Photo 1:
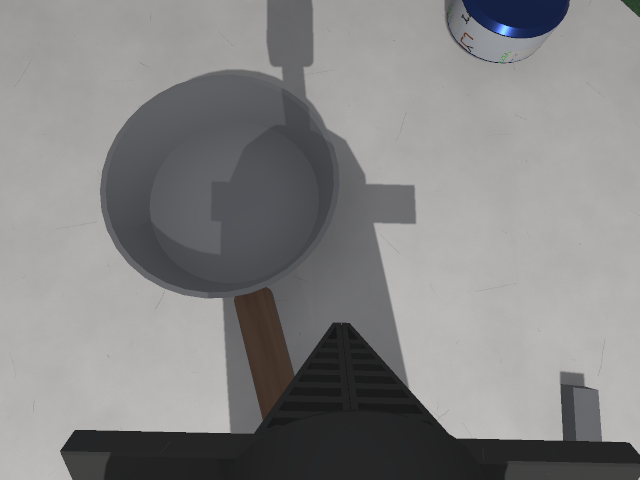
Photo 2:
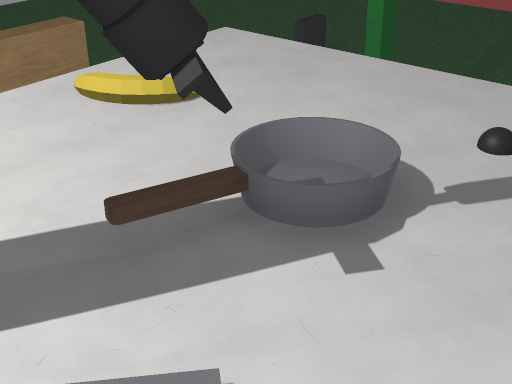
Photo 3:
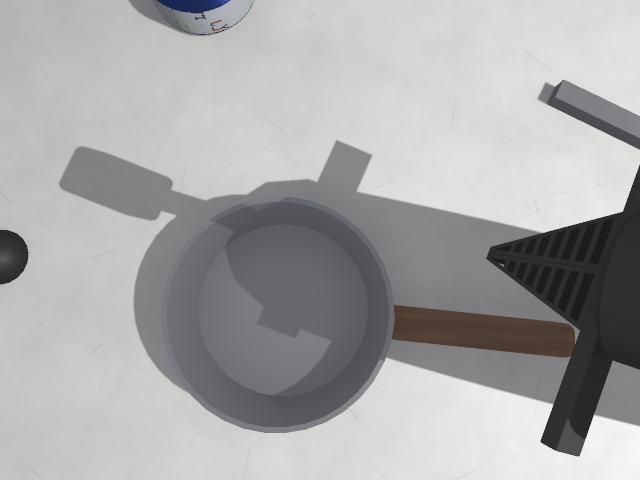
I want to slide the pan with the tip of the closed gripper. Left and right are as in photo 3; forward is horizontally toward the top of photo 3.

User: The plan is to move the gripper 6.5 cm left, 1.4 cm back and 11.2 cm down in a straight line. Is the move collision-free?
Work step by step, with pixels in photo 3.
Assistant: Path of the gripper's tip: (492, 255) to (343, 286)
Height above the table: 11.3 cm to 0.0 cm
After 7.9 cm, a finger hits the pan at (389, 281).
Answer: No.
